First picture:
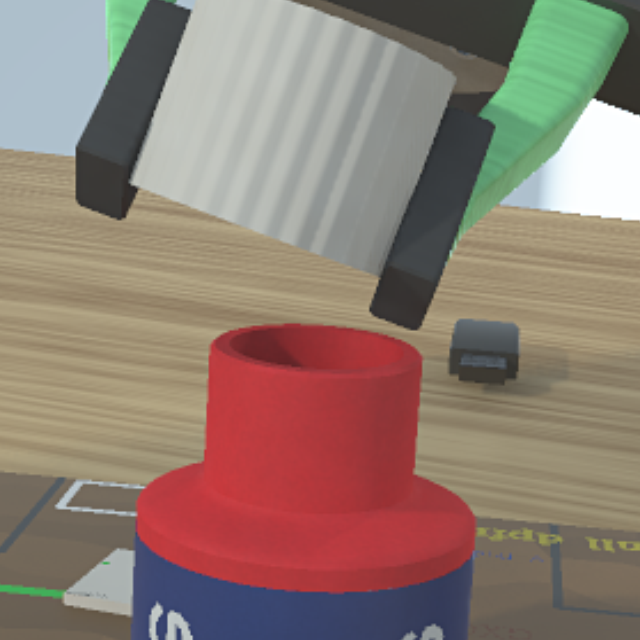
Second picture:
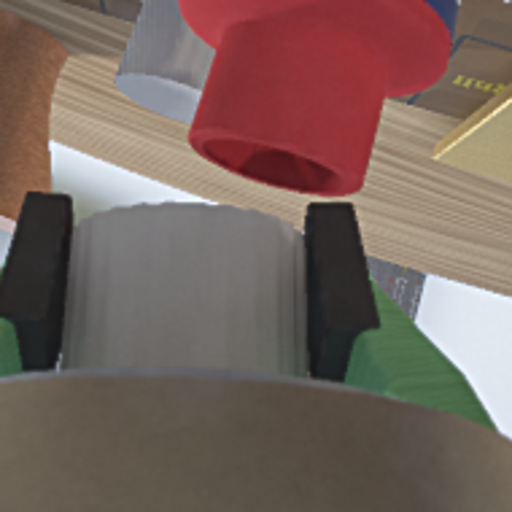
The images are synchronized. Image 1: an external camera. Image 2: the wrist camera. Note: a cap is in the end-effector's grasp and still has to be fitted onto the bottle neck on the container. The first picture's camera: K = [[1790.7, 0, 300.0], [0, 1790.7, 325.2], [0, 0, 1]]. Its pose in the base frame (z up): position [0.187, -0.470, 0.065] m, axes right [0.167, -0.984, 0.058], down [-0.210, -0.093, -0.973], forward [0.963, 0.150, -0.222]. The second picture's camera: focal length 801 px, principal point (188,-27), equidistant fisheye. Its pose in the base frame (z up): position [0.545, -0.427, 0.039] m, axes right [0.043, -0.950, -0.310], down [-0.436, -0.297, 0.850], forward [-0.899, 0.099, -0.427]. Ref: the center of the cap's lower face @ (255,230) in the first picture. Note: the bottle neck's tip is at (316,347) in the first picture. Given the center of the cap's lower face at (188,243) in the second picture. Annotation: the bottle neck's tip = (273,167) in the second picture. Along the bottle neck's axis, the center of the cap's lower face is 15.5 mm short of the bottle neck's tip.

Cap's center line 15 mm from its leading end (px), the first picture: (294,125)
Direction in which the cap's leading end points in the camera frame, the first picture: [-0.35, 0.94, 0.05]
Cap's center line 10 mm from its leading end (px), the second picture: (185,305)
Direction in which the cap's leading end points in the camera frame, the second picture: [0.03, -0.79, 0.62]
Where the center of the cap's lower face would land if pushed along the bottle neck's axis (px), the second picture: (218,152)
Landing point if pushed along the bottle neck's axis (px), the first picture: (249,343)
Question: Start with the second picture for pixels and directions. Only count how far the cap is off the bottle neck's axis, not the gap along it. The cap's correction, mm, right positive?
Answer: 9.1 mm
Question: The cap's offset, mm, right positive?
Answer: -9.1 mm
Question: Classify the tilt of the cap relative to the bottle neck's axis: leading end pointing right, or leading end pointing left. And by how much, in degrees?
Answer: 16 deg left
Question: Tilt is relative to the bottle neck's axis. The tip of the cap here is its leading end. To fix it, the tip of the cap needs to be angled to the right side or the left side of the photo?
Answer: It needs to be angled to the right side.
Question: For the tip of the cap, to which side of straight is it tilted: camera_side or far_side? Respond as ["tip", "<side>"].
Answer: ["tip", "far_side"]
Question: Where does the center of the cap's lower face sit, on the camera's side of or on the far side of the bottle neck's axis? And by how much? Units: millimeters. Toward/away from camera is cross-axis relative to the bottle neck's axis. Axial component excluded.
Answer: 1.0 mm to the far side
